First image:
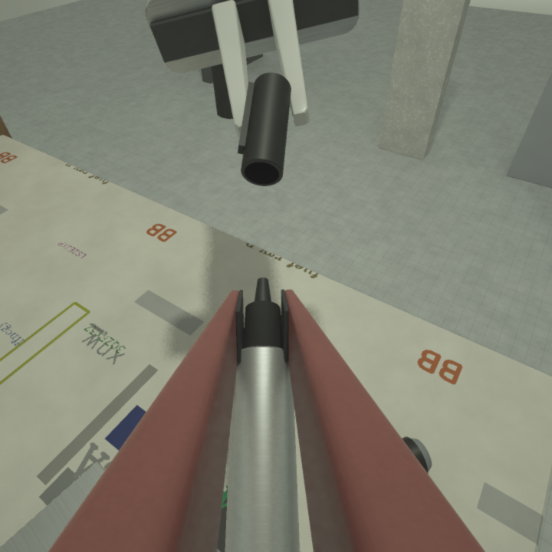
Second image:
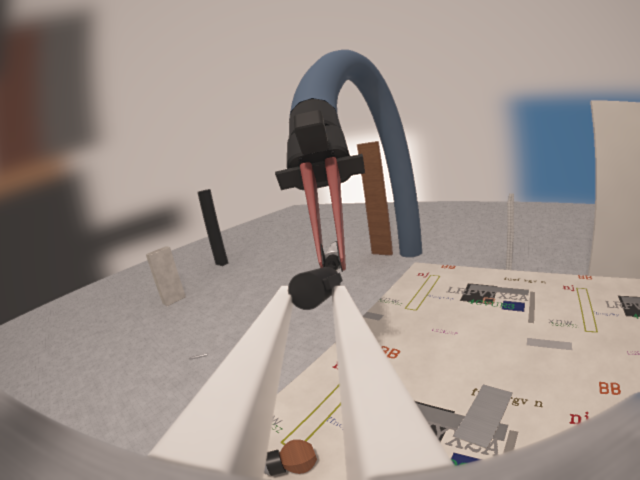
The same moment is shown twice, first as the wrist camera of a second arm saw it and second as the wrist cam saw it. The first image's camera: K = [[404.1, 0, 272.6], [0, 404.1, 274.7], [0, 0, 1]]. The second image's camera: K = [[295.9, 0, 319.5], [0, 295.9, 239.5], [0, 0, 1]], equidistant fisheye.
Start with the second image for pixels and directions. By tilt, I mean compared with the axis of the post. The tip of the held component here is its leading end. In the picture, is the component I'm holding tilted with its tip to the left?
No

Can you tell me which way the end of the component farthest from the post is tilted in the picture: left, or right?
Left

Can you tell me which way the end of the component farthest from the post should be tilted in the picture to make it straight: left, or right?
Right

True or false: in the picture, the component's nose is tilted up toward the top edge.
False

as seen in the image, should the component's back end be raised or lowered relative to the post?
it should be lowered.
